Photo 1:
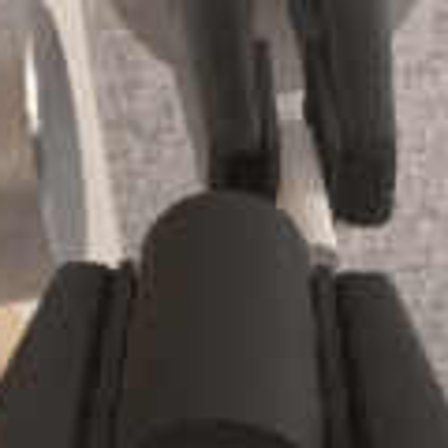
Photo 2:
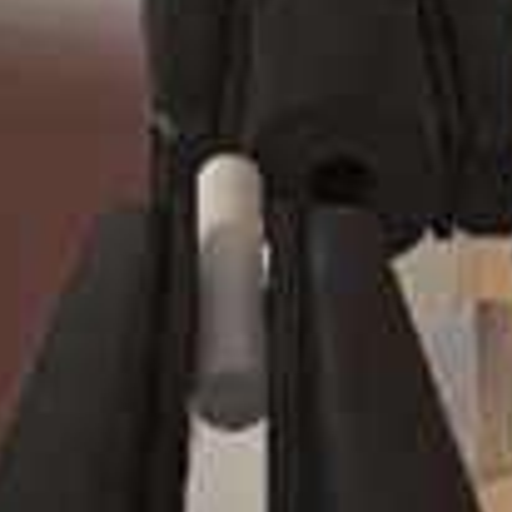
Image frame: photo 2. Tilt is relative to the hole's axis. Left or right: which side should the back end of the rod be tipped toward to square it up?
Left
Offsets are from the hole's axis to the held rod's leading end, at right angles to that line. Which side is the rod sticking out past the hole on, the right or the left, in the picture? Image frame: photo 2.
left
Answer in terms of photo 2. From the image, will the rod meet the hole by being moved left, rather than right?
No
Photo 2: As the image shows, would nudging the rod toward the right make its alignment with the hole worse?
No
